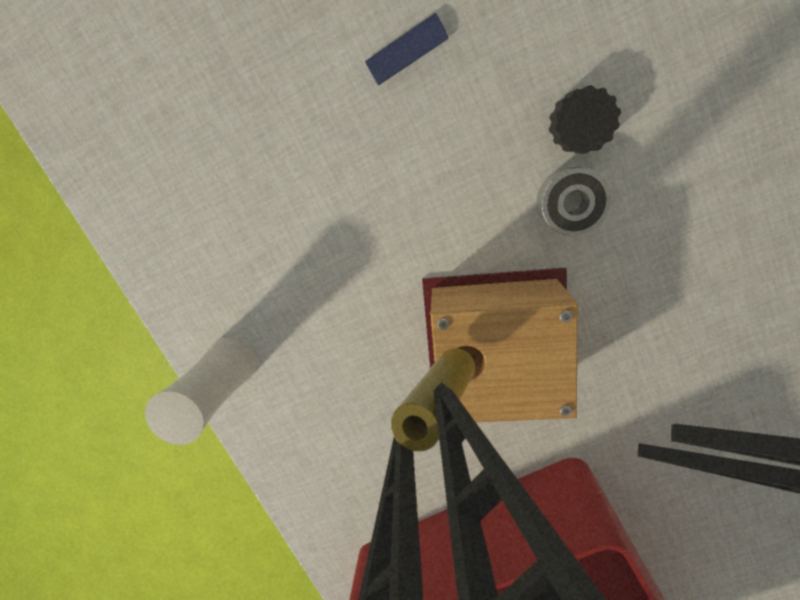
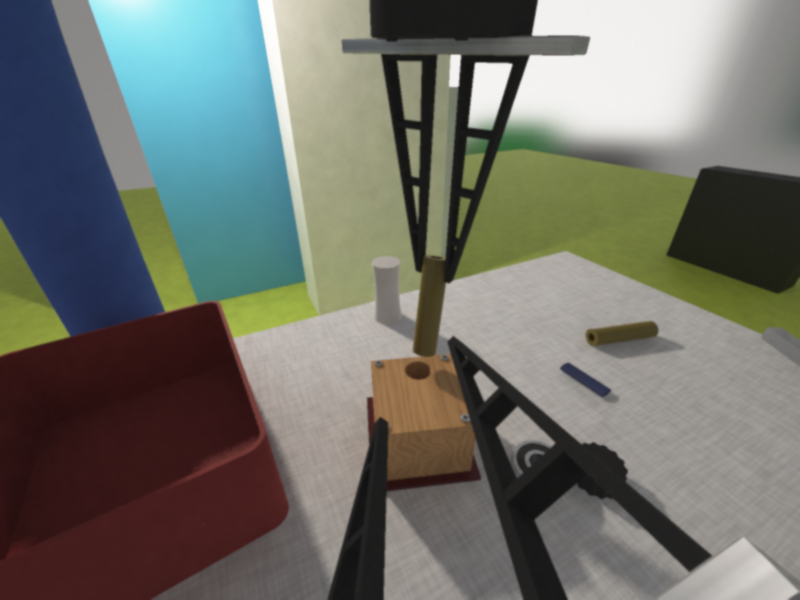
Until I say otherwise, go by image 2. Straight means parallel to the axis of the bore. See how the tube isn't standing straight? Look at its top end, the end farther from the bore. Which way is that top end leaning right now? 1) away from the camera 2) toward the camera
1

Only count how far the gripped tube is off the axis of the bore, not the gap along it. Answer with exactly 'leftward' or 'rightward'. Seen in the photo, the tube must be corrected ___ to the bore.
leftward

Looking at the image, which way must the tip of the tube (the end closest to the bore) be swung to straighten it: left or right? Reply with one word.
right

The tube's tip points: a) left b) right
a

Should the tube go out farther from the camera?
No

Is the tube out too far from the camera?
Yes
